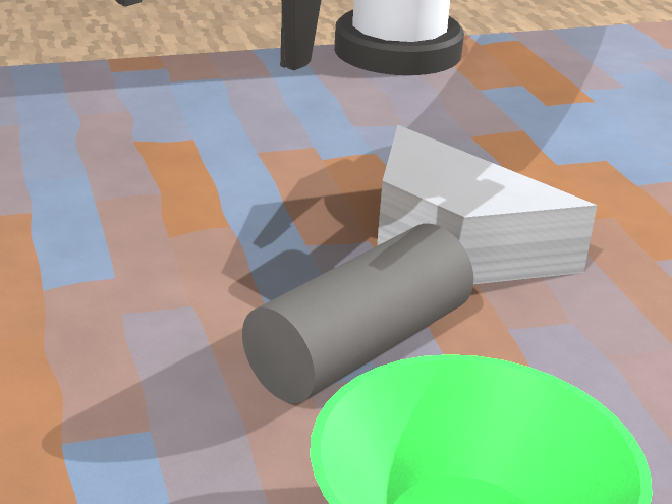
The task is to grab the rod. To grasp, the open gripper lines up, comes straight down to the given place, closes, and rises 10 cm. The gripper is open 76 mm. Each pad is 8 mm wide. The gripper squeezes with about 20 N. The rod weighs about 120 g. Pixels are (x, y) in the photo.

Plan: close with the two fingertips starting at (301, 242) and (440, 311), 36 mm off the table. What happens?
It slips out of the fingers as they lift.
